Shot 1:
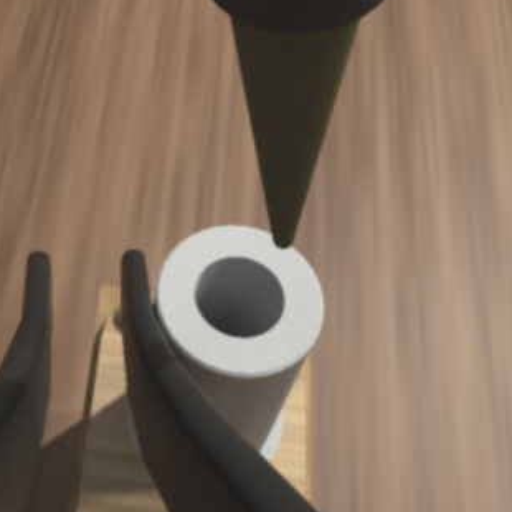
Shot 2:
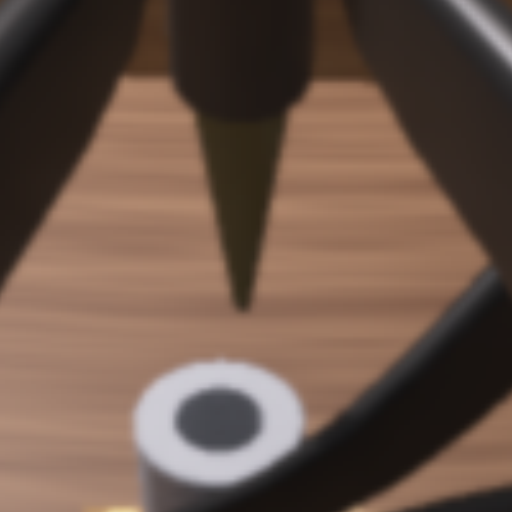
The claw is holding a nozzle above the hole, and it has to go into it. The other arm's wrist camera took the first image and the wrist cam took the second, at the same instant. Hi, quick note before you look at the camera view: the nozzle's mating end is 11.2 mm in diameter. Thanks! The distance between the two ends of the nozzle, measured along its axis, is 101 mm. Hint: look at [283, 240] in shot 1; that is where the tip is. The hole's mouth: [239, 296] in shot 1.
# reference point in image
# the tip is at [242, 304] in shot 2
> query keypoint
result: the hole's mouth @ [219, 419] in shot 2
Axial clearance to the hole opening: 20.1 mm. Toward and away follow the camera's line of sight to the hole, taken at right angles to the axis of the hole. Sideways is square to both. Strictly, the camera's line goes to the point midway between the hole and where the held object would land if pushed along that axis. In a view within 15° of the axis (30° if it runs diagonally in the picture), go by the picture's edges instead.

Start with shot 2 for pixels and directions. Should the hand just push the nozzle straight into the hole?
No. Swing the nozzle's tail end 9 degrees away from the camera, pivoting on its tip. Shift the nozzle 3.2 mm left and 1.9 mm towards the camera. Then slide it straight in.
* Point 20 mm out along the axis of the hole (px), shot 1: [264, 214]
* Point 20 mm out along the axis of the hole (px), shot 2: [215, 316]
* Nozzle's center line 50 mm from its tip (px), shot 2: [241, 9]
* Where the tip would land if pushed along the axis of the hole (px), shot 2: [244, 408]
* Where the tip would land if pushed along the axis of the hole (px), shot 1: [254, 320]
